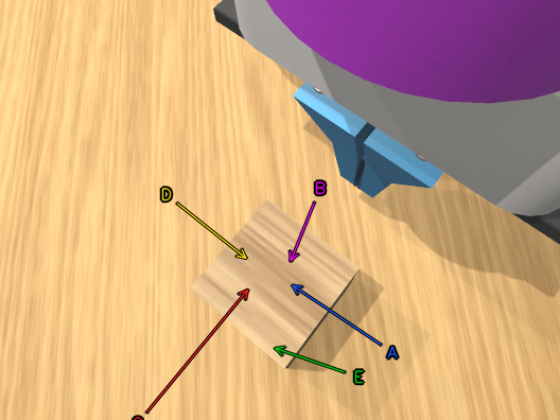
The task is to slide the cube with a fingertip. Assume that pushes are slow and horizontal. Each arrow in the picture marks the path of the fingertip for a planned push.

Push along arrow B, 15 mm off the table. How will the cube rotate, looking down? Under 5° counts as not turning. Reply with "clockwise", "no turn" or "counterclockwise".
no turn

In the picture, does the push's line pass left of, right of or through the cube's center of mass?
Through it

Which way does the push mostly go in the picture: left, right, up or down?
down
